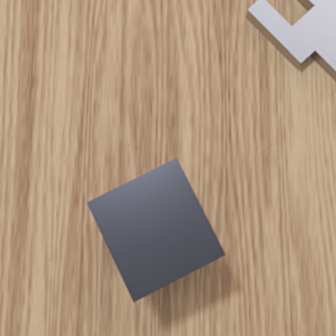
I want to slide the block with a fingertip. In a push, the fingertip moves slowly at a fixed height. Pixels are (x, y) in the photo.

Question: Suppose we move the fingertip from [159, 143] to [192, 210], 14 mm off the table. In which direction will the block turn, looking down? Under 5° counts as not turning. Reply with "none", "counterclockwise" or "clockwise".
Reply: clockwise
